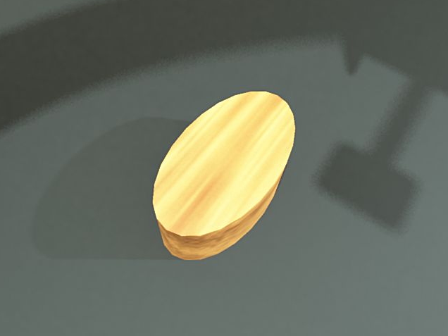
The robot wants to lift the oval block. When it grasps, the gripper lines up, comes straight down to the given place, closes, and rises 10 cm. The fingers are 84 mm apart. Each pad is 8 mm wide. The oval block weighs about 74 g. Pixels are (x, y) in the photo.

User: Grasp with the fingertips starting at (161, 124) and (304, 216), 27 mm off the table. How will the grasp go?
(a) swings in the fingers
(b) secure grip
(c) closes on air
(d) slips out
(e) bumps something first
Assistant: b
